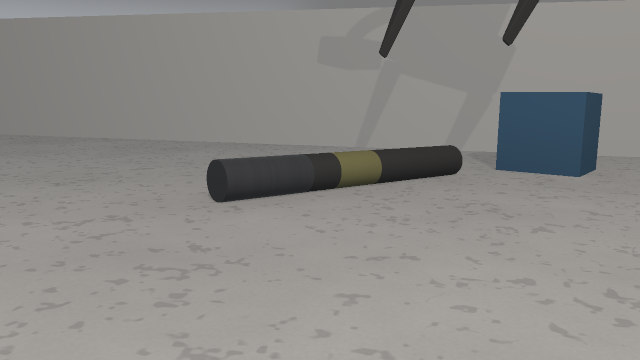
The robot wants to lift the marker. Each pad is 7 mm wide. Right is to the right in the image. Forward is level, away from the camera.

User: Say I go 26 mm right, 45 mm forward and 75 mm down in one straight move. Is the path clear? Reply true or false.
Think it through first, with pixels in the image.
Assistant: Path of the gripper's tip: (435, 50) to (453, 162)
Height above the table: 71 mm to -4 mm
After 30 mm, a finger hits the cube at (511, 92).
Answer: false
